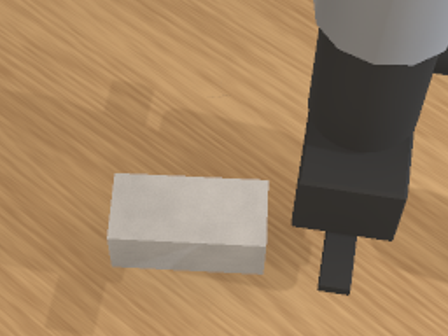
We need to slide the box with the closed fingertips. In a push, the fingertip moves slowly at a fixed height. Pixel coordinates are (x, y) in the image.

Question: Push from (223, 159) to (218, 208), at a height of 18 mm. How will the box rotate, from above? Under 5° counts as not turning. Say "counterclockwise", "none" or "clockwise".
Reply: clockwise

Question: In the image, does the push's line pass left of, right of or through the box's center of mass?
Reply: Right of it

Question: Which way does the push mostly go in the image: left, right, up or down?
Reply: down
